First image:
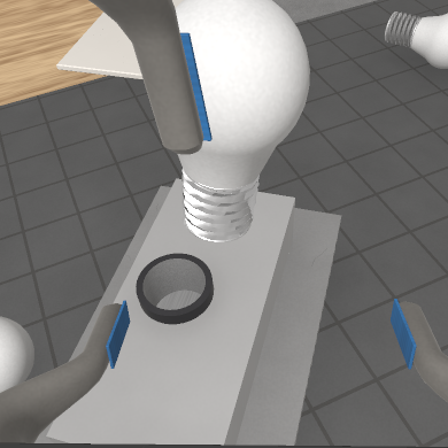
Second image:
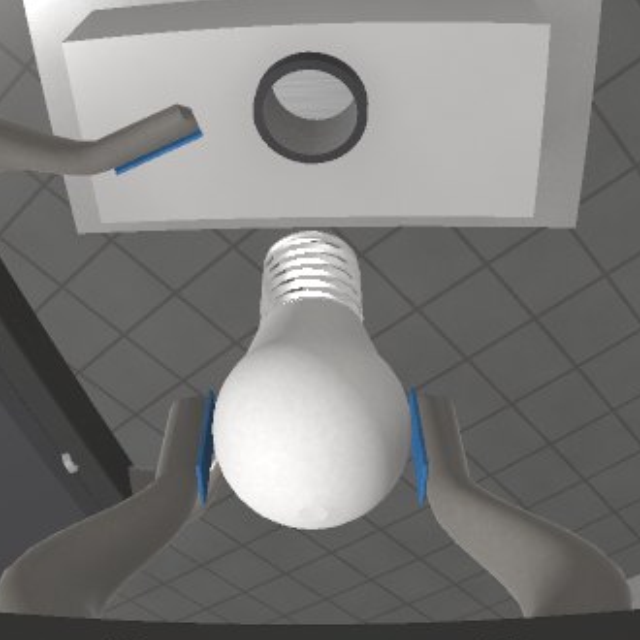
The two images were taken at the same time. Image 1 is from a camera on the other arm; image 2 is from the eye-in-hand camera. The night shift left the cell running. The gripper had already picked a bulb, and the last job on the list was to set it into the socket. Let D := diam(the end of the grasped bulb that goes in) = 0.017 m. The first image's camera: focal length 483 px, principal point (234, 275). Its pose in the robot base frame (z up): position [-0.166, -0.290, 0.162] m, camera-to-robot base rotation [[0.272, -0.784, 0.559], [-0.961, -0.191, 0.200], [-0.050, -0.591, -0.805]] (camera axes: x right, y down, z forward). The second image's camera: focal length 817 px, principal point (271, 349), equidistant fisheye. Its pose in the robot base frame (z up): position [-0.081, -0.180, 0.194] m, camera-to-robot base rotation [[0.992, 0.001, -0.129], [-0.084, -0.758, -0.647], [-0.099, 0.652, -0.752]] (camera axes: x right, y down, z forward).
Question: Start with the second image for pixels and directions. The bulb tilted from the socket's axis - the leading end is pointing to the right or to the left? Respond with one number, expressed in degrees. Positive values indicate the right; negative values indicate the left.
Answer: -5

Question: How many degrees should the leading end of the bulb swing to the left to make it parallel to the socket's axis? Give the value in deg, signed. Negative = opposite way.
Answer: -5

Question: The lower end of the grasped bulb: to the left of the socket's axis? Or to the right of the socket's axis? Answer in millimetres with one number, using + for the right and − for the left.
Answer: 3.5

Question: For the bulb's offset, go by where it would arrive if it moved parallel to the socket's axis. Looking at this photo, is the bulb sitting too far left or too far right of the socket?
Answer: It's sitting too far right.

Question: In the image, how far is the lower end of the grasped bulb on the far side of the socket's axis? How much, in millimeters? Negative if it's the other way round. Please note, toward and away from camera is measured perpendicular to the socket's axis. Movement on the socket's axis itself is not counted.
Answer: 15.0

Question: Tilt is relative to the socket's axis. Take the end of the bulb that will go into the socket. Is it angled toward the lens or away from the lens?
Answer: Toward the lens

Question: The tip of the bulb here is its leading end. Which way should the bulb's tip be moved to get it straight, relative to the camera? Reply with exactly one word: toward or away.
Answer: away
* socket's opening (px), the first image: (174, 283)
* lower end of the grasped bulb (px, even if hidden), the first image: (217, 218)
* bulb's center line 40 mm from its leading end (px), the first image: (230, 54)
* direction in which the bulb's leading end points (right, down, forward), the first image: [-0.09, 0.61, 0.79]
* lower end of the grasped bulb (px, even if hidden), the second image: (310, 265)
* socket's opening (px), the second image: (310, 113)
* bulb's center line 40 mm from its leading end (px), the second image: (312, 455)
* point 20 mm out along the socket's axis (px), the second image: (303, 160)
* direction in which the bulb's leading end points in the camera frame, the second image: [0.03, -0.74, 0.67]
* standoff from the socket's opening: 30.2 mm
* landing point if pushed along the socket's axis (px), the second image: (319, 181)
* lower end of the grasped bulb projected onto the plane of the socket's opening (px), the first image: (225, 290)

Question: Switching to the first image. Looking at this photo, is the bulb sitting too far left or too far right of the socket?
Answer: It's sitting too far right.
